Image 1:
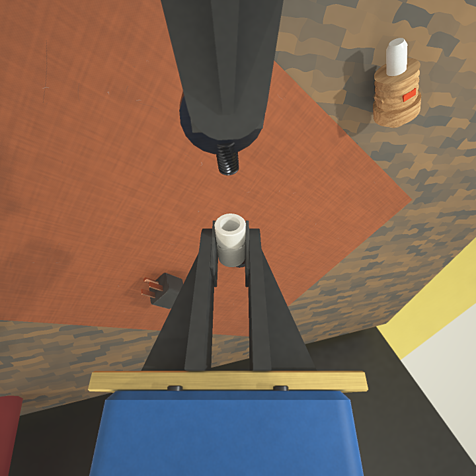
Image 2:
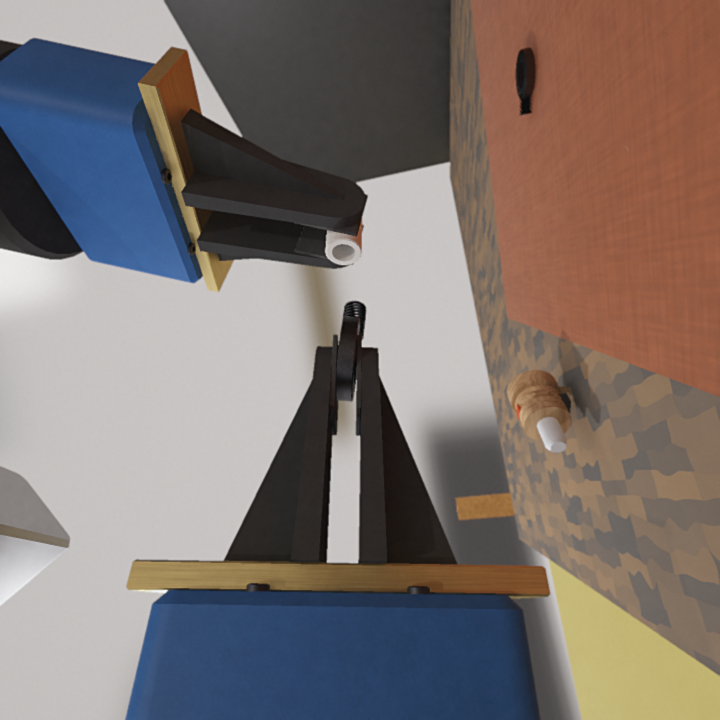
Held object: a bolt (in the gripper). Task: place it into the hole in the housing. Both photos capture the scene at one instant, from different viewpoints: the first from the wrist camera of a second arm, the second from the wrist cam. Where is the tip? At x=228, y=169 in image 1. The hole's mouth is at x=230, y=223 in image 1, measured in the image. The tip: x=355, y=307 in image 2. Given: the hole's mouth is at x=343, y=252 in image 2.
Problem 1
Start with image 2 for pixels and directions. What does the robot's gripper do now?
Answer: Tilt the bolt's back end 5° to the right and 3° away from the viewer, pivoting on its tip. Shift the bolt 4.9 mm to the left and 0.7 mm toward the viewer. Then slide it straight in.
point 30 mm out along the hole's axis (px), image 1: x=226, y=164
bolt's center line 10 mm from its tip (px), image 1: x=226, y=146
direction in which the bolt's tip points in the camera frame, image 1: [0.07, 0.59, 0.81]
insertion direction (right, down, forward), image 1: [0.02, 0.65, 0.76]
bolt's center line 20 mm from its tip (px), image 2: x=349, y=355
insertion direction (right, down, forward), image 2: [0.01, -0.86, 0.51]
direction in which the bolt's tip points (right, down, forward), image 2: [0.09, -0.82, 0.56]
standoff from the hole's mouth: 24.8 mm
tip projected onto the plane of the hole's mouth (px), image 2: x=356, y=254
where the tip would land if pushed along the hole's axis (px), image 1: x=231, y=215
